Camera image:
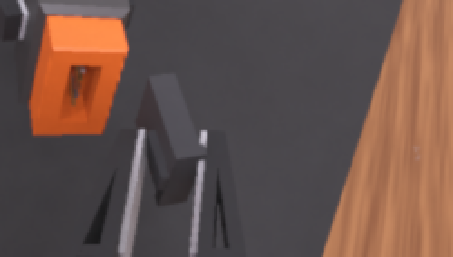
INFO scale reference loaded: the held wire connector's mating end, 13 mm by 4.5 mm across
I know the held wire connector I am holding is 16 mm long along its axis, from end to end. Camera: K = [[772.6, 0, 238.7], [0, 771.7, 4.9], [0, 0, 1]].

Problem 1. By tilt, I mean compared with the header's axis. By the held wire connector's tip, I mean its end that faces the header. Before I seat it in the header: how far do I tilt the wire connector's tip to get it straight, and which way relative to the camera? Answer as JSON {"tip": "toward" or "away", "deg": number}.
{"tip": "away", "deg": 8}
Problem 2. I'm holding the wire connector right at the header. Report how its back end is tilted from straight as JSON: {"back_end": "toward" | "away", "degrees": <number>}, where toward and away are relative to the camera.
{"back_end": "away", "degrees": 8}
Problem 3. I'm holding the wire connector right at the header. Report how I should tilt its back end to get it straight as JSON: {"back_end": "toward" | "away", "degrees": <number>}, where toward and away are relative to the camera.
{"back_end": "toward", "degrees": 8}
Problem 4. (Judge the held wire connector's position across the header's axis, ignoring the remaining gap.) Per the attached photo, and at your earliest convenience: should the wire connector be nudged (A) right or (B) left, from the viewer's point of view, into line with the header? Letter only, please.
B
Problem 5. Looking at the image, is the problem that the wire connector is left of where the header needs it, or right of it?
It's right of it.
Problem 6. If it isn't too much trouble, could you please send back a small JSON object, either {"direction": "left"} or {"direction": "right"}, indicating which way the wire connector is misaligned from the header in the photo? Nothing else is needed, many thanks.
{"direction": "right"}
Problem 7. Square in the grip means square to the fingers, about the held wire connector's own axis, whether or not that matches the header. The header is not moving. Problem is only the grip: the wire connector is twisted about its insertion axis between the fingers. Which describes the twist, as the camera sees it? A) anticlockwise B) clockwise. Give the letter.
B
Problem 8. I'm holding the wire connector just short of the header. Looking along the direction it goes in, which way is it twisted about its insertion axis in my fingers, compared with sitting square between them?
Clockwise
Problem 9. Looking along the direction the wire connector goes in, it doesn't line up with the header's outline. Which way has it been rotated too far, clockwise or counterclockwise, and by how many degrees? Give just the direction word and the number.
counterclockwise 4
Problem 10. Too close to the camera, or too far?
Too far.
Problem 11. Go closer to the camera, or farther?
Closer.
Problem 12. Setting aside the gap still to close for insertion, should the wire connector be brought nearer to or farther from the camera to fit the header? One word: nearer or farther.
nearer
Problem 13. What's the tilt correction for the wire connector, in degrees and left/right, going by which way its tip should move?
4° right
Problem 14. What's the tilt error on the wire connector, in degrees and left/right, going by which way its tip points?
4° left
